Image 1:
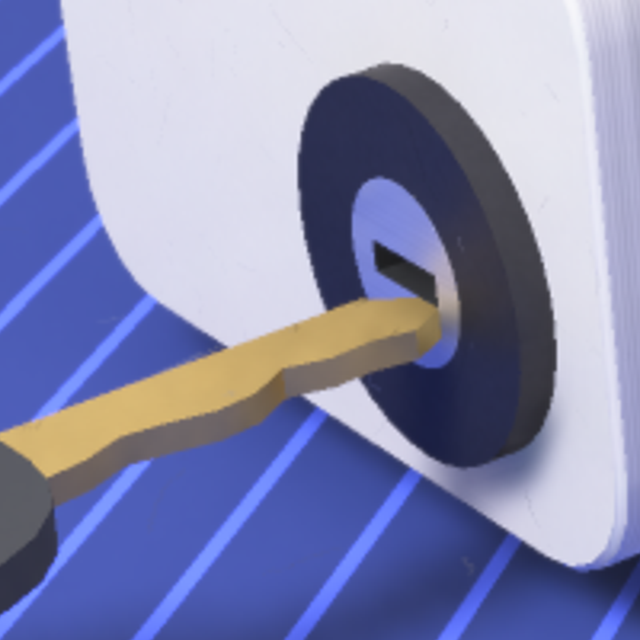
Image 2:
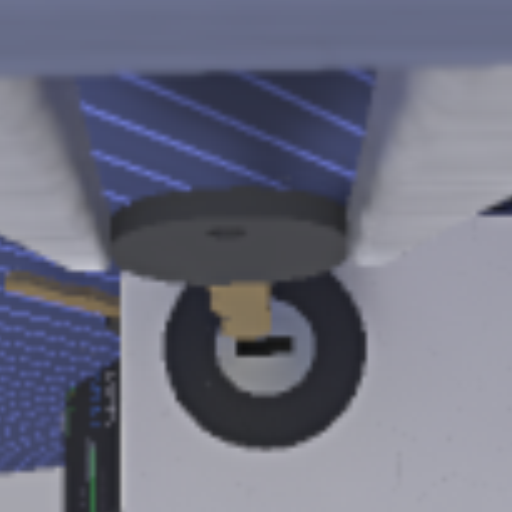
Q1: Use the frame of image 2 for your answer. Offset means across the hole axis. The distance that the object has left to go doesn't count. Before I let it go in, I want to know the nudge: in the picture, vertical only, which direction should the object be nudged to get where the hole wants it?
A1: Down

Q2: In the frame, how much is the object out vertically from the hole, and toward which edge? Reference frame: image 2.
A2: 2.2 mm, toward the top edge

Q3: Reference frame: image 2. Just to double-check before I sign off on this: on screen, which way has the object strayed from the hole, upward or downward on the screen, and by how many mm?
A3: Upward, 2.2 mm

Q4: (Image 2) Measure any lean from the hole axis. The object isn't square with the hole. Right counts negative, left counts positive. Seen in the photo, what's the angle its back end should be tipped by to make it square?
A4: -2°

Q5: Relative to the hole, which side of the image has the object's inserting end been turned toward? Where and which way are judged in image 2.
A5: Right

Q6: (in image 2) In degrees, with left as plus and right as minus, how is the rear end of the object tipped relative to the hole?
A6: +2°

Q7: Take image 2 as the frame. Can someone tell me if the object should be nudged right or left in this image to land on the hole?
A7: It should be nudged right.

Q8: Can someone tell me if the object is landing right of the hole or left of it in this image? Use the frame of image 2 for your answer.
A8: It's landing left of it.

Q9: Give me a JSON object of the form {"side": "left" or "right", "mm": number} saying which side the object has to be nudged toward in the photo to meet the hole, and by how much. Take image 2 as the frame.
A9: {"side": "right", "mm": 3.2}
